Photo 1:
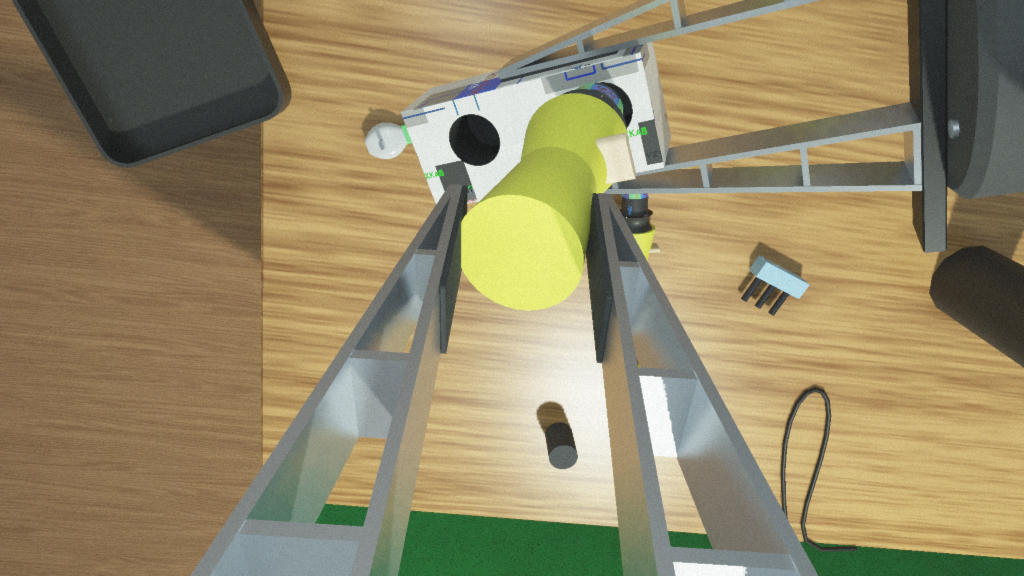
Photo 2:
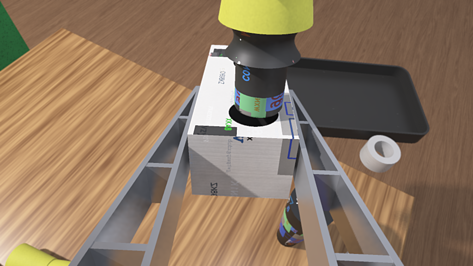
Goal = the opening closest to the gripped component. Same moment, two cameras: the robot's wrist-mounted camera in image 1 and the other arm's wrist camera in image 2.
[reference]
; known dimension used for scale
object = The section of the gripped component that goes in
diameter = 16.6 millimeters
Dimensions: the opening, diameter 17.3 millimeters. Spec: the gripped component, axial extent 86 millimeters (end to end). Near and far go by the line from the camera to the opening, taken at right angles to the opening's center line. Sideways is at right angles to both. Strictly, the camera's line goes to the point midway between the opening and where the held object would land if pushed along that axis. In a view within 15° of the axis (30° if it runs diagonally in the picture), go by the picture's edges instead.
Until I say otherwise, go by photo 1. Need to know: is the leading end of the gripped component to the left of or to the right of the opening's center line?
Left
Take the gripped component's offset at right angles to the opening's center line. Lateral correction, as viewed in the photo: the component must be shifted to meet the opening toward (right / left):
Right
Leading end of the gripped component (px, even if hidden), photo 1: [594, 110]
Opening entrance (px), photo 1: [603, 111]
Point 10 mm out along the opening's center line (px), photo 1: [597, 123]
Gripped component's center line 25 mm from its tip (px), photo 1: [578, 140]
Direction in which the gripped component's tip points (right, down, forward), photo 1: [0.27, -0.54, 0.80]
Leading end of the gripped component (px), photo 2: [258, 105]
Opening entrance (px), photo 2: [253, 112]
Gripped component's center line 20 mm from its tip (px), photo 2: [262, 49]
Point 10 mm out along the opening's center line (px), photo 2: [255, 86]
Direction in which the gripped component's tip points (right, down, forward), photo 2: [-0.03, 0.81, 0.59]
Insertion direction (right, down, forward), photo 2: [-0.03, 0.81, 0.59]
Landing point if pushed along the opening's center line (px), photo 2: [257, 110]
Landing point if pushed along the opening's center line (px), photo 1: [596, 108]
